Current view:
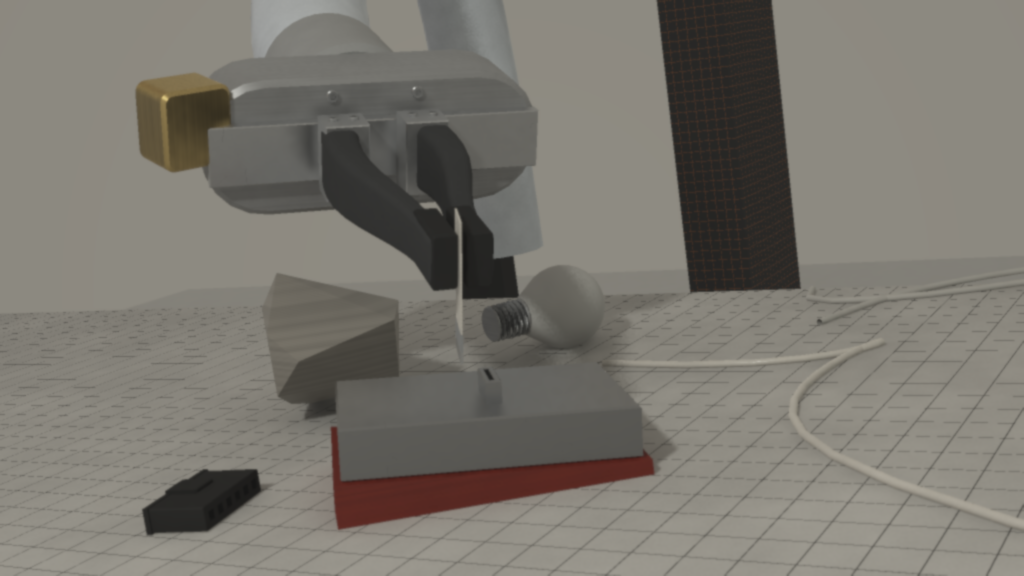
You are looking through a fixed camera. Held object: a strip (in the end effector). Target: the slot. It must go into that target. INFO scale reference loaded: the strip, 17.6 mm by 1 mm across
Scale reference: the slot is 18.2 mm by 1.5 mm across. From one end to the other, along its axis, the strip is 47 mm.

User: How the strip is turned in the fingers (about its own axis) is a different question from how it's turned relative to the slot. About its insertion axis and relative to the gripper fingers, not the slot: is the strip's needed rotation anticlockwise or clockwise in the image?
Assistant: anticlockwise
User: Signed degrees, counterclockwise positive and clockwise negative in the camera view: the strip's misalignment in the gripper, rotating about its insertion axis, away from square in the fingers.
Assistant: -11°
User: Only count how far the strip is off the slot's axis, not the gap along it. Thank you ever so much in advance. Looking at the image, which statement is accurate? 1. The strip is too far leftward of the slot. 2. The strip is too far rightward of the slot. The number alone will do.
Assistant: 1
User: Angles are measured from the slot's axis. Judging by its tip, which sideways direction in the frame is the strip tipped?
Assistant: Left
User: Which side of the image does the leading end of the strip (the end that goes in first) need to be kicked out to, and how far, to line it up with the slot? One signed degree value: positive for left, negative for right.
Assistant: -2°
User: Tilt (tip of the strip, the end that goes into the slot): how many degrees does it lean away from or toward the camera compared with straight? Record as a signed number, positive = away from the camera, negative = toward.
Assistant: 8°
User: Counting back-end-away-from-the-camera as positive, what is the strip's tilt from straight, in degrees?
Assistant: -8 degrees
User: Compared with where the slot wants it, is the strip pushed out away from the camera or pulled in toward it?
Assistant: Pulled in
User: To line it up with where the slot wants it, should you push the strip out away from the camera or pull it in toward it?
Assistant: Push out
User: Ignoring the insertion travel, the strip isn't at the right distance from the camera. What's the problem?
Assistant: It's too close to the camera.
